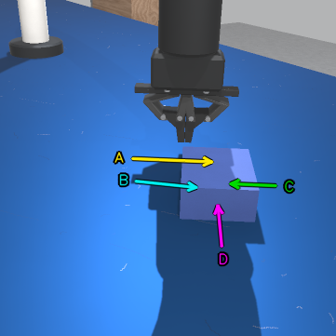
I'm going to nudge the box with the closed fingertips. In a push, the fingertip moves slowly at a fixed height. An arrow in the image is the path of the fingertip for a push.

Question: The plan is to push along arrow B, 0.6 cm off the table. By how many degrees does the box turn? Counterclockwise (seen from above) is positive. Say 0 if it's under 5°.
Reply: 0
